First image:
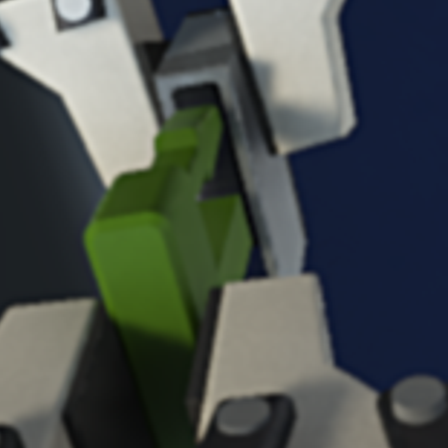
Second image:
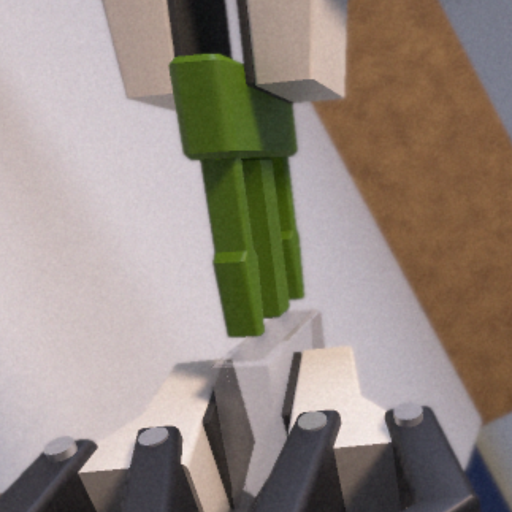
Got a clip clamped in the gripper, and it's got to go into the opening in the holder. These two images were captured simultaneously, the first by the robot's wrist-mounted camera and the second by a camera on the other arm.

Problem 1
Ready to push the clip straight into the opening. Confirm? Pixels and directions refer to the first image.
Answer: Yes. It's lined up and straight, so guide it straight in.

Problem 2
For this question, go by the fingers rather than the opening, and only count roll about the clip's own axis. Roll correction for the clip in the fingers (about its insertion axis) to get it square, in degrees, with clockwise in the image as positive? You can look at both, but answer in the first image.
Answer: 4°

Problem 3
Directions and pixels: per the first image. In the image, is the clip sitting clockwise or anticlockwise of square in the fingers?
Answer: anticlockwise

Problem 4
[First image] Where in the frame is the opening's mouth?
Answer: x=227, y=210

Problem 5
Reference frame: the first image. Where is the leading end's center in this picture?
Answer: x=224, y=221

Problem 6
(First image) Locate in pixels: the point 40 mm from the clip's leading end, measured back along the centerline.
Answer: x=182, y=371

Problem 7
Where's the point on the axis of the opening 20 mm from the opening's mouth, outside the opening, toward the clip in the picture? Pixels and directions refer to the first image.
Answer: x=210, y=274

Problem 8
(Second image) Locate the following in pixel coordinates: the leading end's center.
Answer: x=270, y=314

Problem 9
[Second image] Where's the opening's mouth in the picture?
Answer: x=273, y=333

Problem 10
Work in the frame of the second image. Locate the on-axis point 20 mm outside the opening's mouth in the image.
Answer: x=259, y=232

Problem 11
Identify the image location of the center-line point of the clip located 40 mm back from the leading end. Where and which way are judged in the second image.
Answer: x=241, y=98

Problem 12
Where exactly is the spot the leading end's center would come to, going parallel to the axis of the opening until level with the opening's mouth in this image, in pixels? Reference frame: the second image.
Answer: x=273, y=333

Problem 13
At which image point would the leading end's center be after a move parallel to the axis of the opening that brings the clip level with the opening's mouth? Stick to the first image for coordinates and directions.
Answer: x=227, y=209

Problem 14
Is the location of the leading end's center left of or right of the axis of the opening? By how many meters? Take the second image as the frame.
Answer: 0.0000 m
